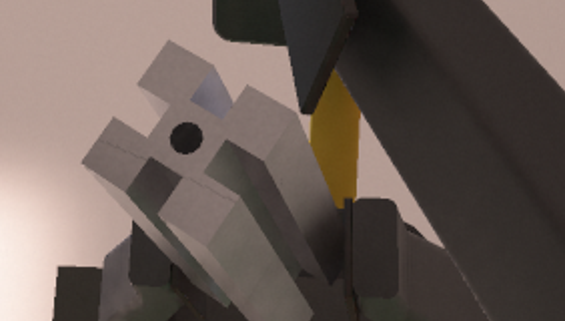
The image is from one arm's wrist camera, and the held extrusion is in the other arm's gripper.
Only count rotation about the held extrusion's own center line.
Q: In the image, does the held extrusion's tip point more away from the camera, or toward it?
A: toward
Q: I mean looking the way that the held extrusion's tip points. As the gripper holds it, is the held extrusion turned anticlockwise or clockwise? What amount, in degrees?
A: 32° anticlockwise
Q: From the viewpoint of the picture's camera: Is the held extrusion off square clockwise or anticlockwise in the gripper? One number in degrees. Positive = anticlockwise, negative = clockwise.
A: -32
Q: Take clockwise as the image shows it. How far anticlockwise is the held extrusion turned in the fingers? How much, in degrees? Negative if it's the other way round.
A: -32
